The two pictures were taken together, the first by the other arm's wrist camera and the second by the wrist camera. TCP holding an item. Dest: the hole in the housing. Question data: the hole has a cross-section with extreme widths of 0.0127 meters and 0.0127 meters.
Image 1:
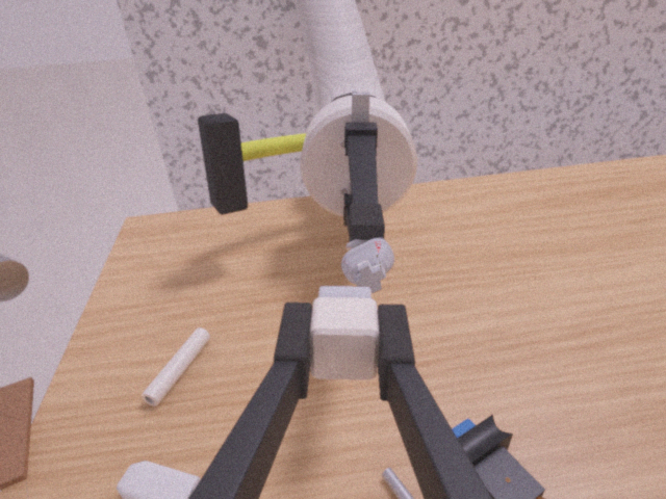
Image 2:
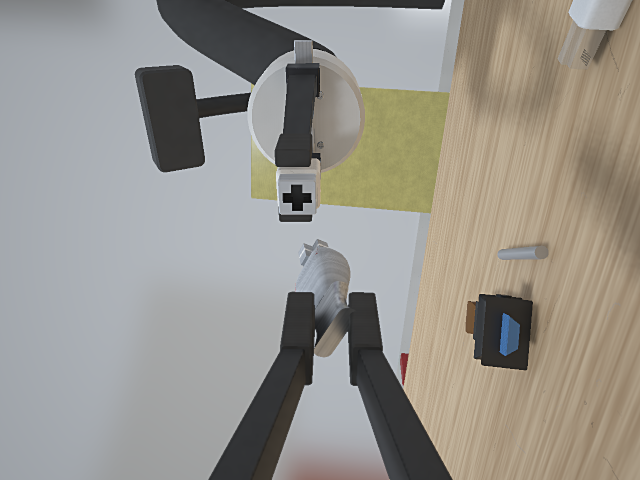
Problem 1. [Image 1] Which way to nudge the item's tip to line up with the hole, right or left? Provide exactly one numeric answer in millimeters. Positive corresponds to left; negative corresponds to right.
9
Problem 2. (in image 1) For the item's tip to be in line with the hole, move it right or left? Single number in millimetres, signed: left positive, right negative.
9
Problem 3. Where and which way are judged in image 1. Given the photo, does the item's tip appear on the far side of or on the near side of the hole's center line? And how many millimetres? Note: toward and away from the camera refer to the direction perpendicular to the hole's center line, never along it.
Far side, 9 mm
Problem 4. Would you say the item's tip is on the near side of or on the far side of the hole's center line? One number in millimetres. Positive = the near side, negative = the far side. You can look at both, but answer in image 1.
-9
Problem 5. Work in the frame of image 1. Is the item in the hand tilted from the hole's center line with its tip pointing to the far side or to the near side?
Near side
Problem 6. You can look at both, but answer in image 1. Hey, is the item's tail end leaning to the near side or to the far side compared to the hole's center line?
Far side
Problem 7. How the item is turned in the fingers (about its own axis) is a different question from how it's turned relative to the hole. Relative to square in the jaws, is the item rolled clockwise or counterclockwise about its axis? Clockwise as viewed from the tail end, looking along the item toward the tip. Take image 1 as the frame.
Clockwise
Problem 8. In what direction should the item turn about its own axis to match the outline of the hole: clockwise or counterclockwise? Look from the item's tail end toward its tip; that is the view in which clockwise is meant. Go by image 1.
Counterclockwise
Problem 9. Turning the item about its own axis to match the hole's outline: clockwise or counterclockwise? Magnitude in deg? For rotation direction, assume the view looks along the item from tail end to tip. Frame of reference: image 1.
Counterclockwise, 29°
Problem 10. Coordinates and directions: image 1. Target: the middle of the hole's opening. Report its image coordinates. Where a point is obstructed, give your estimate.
(344, 306)
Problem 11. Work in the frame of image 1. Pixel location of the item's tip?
(370, 279)
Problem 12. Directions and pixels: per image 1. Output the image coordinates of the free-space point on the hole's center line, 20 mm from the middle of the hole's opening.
(345, 273)
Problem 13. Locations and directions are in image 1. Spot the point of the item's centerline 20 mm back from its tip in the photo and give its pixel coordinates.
(367, 260)
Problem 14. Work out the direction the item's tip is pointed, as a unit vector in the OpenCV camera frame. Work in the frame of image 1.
[-0.02, 0.35, -0.94]
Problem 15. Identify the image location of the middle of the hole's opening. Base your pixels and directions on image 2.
(297, 198)
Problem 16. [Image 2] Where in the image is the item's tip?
(314, 252)
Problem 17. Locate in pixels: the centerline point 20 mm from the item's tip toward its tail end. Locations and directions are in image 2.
(322, 282)
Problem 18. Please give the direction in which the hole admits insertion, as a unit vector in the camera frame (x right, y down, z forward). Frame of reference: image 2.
[0.02, -0.52, 0.86]
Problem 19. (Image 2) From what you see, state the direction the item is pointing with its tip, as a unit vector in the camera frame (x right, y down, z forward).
[-0.15, -0.50, 0.85]
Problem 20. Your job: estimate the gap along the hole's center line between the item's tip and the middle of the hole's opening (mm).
28 mm
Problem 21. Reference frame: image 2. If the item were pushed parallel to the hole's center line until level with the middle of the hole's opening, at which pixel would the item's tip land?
(316, 218)
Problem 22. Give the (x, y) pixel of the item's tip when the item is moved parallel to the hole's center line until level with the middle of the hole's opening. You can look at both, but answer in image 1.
(373, 326)
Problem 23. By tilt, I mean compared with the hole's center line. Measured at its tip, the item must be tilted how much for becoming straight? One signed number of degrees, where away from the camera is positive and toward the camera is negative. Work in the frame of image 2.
-2°
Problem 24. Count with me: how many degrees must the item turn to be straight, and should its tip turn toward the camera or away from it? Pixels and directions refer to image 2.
2 degrees, toward the camera.
